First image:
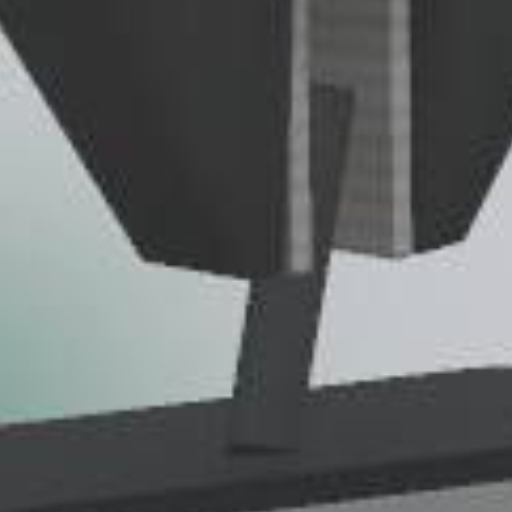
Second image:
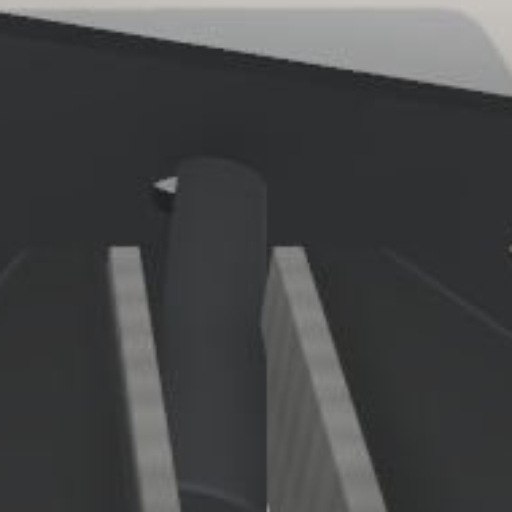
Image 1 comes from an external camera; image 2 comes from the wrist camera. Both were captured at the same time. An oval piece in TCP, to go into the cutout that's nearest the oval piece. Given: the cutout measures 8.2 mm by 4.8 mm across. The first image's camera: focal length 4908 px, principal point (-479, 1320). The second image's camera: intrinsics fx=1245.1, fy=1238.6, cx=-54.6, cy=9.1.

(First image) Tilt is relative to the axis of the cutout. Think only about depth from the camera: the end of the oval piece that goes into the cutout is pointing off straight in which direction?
Toward the camera
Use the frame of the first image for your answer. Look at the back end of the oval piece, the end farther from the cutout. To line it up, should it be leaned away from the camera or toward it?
Toward it
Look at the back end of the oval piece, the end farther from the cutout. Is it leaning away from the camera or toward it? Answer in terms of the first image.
Away
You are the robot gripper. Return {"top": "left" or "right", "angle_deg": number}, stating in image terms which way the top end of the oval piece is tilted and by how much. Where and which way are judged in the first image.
{"top": "right", "angle_deg": 11}
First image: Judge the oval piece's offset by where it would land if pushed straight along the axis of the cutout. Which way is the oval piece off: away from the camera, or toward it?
toward
